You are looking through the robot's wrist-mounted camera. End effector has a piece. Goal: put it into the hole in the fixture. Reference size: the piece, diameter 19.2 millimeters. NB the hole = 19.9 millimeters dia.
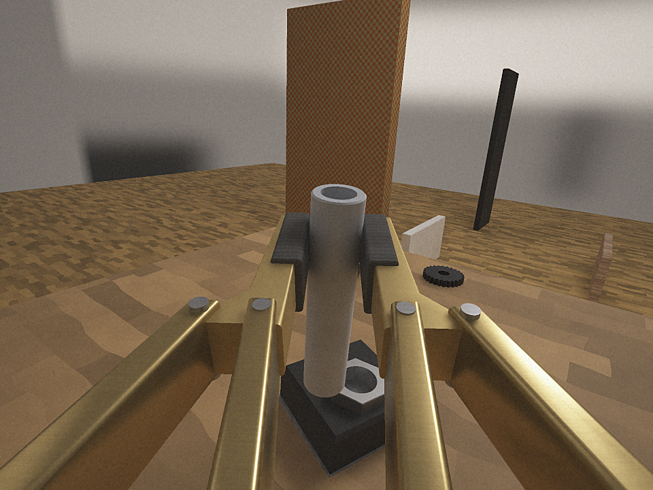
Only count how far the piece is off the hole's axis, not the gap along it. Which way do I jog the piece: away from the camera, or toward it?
away
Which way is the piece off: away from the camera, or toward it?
toward
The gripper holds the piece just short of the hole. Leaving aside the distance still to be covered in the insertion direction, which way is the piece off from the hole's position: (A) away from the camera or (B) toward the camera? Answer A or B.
B
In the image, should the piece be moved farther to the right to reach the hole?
Yes
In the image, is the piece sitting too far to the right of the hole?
No
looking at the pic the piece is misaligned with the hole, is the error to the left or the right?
to the left
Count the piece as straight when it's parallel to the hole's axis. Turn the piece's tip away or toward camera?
toward
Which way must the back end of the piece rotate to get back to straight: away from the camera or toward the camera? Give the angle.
Away from the camera, 5°
